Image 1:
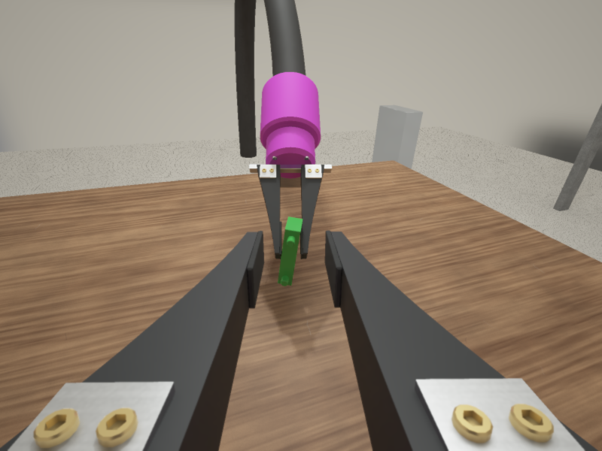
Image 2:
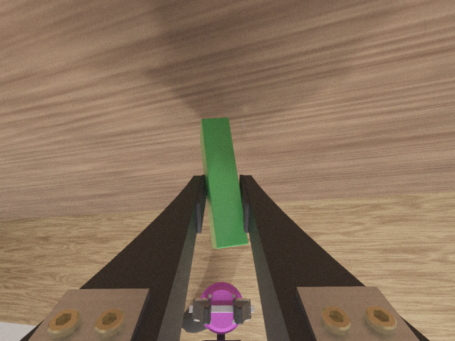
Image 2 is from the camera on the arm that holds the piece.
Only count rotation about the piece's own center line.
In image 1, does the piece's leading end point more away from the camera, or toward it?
toward

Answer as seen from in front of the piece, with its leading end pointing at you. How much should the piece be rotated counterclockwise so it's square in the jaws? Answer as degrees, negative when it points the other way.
7
